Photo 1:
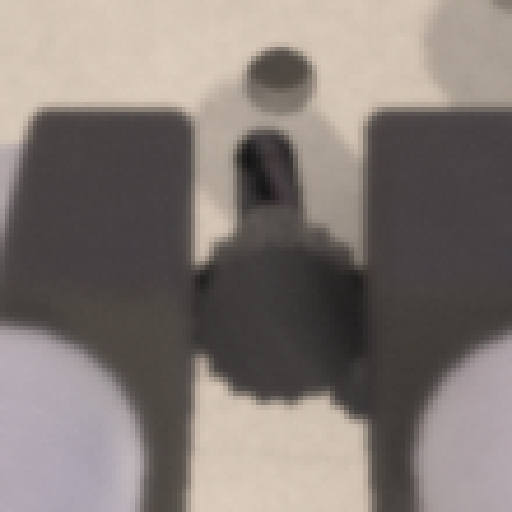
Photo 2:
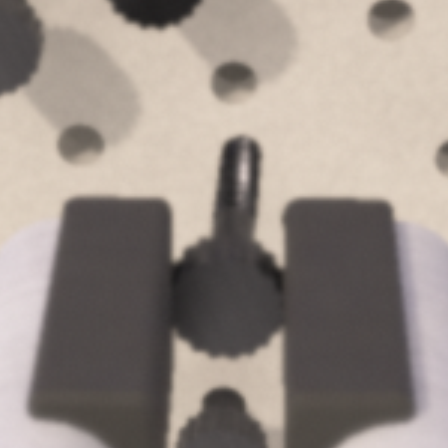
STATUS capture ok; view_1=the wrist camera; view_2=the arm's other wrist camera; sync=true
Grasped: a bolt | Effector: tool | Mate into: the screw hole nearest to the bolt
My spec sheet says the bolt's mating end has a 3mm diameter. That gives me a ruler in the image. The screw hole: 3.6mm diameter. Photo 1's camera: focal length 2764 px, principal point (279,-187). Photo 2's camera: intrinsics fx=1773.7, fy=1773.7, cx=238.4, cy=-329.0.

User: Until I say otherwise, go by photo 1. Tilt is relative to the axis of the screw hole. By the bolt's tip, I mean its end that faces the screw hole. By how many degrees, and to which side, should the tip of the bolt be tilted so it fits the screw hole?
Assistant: 2° to the right

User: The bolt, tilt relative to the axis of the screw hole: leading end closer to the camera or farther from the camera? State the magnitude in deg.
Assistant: 0 degrees

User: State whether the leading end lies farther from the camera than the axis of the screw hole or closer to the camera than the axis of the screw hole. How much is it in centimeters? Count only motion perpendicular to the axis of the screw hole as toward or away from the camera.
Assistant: 0.00 cm

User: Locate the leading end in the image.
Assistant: (265,155)

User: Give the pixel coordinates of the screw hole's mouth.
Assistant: (280,81)

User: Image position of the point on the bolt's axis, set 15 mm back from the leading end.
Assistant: (279,298)

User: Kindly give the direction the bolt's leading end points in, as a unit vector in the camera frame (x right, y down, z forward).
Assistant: [-0.04, -0.27, 0.96]

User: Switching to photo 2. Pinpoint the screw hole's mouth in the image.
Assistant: (233,83)

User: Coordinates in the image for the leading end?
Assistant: (241,152)

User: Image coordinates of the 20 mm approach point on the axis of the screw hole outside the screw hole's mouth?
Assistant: (228,241)

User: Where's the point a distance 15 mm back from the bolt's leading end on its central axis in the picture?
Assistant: (227,285)

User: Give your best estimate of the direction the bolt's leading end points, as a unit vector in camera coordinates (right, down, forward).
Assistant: [0.06, -0.28, 0.96]

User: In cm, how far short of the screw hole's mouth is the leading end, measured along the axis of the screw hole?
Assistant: 0.95 cm

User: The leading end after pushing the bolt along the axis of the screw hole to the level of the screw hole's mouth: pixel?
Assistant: (243,83)

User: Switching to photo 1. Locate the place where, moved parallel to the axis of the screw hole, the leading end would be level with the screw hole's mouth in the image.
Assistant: (266,80)
